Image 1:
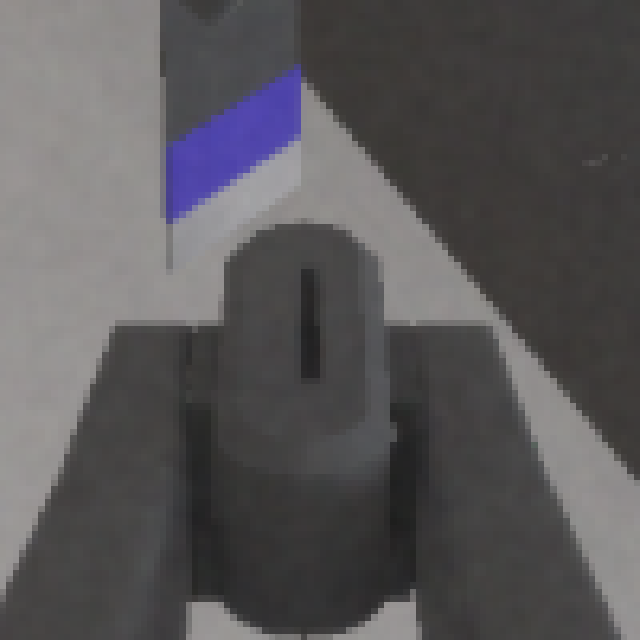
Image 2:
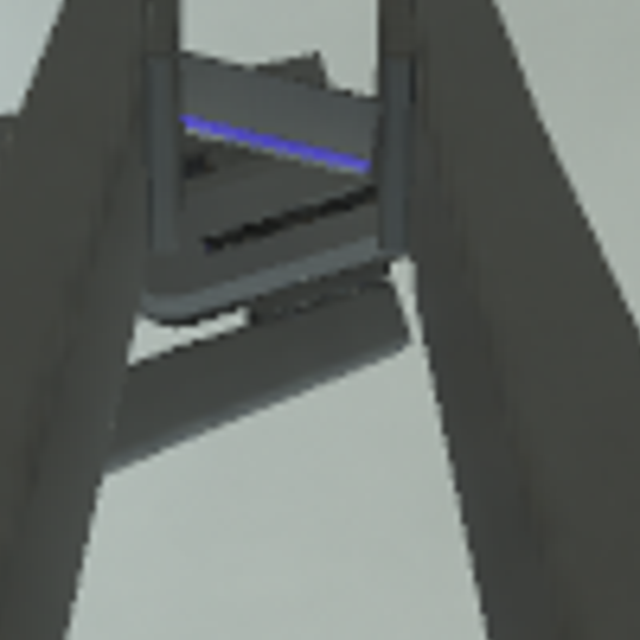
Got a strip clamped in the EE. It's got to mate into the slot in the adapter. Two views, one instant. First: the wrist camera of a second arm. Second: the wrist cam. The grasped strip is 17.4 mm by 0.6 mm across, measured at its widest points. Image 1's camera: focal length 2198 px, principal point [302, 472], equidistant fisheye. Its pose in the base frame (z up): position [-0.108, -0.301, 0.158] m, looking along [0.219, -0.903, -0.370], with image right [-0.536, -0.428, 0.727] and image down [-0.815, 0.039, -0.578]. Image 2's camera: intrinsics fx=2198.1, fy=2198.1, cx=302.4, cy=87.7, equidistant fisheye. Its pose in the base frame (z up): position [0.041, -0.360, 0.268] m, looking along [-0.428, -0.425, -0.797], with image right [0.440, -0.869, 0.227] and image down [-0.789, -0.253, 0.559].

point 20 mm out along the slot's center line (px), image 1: [309, 78]
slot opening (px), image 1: [309, 319]
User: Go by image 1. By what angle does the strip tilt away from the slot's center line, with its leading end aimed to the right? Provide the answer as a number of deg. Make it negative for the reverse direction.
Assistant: 0.0
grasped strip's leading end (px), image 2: [276, 152]
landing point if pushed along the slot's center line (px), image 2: [276, 164]
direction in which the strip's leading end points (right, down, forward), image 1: [0.00, 0.84, 0.54]
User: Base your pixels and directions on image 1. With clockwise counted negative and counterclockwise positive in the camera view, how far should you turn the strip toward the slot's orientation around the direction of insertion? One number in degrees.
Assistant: +31.5°
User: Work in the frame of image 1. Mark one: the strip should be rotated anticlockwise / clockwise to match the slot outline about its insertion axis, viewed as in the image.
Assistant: anticlockwise
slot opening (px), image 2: [296, 216]
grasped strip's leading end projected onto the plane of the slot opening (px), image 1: [237, 321]
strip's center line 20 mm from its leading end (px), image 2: [276, 117]
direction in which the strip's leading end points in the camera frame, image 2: [-0.01, 0.18, 0.98]
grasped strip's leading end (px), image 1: [235, 226]
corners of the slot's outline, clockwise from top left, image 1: [299, 265], [318, 265], [319, 380], [298, 380]
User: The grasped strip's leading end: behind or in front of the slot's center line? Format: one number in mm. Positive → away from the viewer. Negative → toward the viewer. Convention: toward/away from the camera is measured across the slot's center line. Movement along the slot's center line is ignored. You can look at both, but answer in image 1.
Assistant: -0.2
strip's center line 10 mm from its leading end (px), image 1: [233, 104]
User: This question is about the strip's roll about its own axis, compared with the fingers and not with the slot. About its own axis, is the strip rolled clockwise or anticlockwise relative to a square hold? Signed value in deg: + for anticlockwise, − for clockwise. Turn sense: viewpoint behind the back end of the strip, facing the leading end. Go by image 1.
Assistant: -13.8
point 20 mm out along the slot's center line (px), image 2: [298, 189]
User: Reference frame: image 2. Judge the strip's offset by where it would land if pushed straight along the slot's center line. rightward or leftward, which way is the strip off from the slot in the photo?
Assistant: leftward
